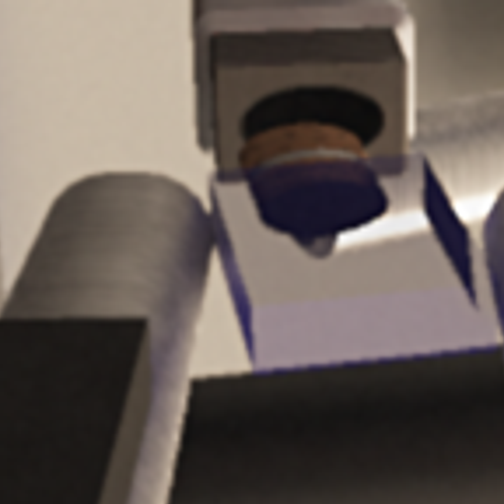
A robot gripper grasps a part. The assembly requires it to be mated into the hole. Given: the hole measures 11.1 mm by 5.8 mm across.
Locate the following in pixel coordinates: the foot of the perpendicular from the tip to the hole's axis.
(316, 143)

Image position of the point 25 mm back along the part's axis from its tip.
(366, 305)

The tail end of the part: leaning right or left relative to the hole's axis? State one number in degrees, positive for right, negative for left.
6

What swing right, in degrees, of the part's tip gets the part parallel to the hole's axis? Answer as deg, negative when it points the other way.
6

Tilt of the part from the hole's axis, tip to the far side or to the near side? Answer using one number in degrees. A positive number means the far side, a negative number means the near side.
-5

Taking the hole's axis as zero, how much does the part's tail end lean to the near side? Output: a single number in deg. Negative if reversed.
-5

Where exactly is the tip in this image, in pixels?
(298, 149)

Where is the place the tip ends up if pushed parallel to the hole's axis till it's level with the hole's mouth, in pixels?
(294, 128)

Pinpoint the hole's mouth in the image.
(311, 122)

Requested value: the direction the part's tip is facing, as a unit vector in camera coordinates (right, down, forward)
[-0.16, -0.41, 0.90]

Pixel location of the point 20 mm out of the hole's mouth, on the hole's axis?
(331, 216)
